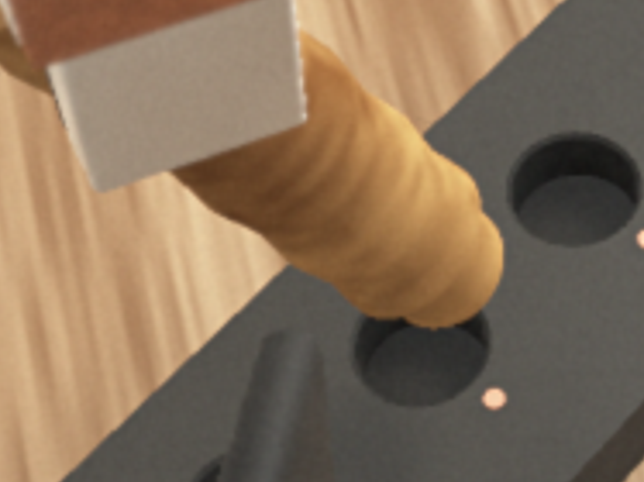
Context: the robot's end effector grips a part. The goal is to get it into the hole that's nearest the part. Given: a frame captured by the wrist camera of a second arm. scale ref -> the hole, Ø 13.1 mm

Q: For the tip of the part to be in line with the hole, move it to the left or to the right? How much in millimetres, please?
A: Left, 4.1 mm
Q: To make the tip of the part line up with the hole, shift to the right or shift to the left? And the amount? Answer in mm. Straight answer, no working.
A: Left, 4.1 mm
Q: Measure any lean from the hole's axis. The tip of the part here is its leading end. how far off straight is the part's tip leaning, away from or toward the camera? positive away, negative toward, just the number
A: +4°
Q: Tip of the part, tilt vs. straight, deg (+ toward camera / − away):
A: -4°
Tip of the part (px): (446, 268)
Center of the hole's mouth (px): (420, 344)
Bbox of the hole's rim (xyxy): [354, 286, 486, 403]
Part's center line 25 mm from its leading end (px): (306, 158)
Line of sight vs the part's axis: 34°
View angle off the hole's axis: 30°
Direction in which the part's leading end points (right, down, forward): [0.35, 0.25, 0.90]
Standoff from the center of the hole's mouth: 13.9 mm
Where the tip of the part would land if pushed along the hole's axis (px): (462, 341)
